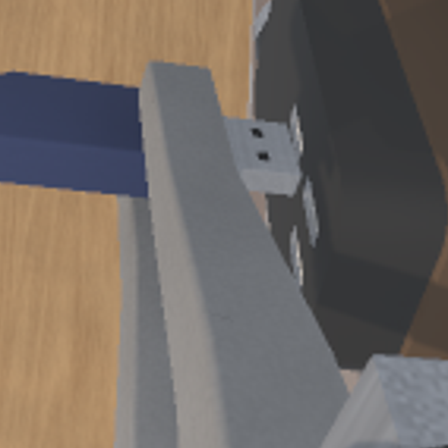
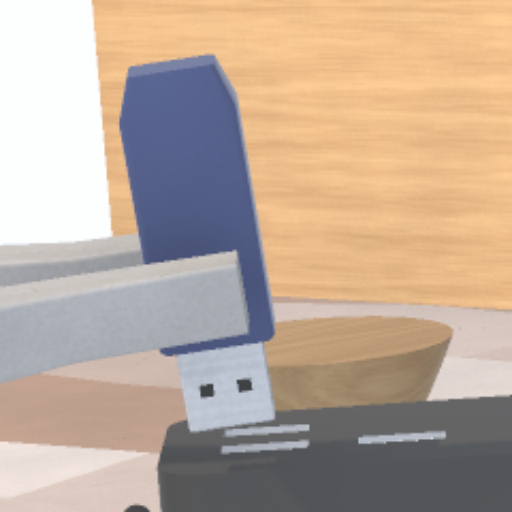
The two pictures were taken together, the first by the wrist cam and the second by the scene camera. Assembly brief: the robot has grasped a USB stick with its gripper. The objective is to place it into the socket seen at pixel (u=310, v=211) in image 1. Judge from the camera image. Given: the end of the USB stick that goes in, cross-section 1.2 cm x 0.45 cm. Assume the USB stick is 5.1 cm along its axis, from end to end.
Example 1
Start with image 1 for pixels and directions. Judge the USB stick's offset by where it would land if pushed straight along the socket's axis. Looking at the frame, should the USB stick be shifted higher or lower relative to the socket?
Lower
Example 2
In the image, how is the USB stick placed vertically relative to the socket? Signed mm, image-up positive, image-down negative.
+8.2 mm
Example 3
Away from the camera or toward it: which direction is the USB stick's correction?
Away from the camera.
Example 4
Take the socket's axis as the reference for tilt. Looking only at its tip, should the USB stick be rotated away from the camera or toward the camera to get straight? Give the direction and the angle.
Toward the camera, 8°
